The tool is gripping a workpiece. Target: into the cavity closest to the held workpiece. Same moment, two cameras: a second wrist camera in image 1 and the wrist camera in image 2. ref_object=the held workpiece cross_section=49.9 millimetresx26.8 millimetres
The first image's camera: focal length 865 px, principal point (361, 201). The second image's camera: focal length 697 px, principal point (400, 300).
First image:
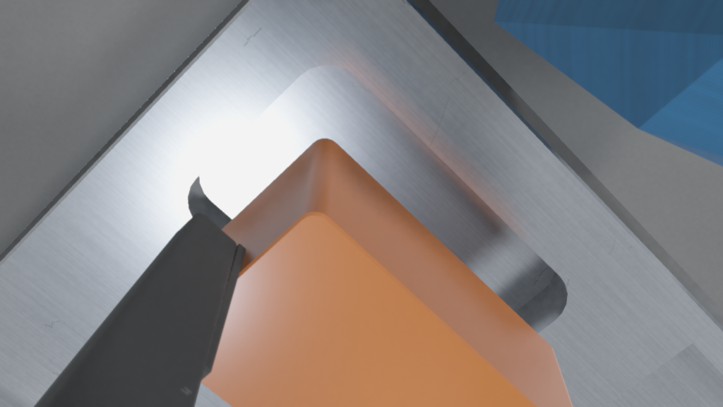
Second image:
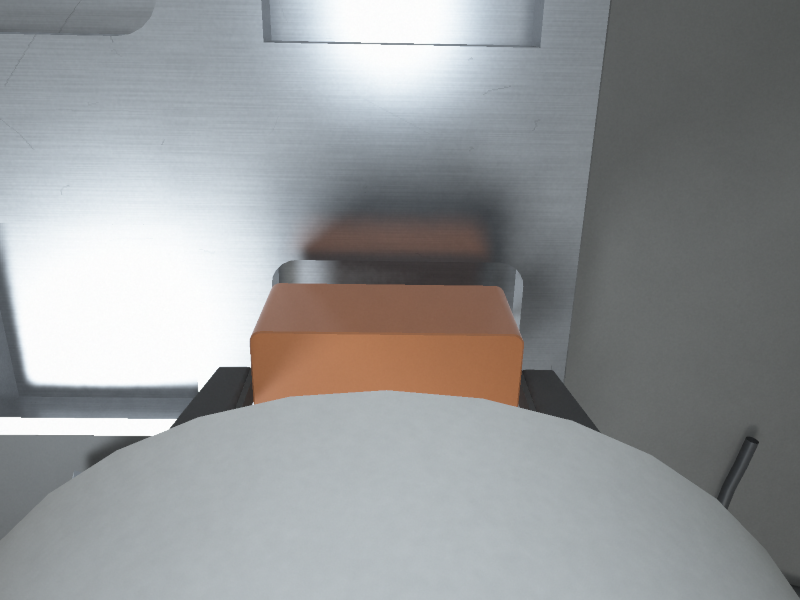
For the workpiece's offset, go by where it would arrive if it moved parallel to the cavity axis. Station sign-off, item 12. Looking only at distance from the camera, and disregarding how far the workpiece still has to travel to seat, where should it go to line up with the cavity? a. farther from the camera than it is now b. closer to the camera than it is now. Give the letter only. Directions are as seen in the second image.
a
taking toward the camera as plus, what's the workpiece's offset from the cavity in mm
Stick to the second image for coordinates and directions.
+2 mm
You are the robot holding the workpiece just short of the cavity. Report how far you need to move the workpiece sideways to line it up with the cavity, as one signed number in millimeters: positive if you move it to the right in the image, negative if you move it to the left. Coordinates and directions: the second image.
+2 mm
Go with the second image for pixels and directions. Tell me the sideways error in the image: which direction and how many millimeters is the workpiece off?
Left, 2 mm
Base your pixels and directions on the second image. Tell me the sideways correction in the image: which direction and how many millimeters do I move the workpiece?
Right, 2 mm
